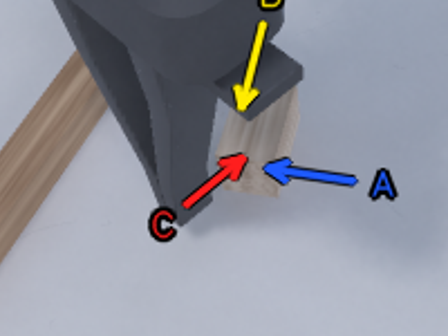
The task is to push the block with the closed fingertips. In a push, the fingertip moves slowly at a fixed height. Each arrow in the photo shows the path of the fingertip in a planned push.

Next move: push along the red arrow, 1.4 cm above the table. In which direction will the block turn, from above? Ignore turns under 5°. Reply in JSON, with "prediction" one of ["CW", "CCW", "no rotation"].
{"prediction": "no rotation"}
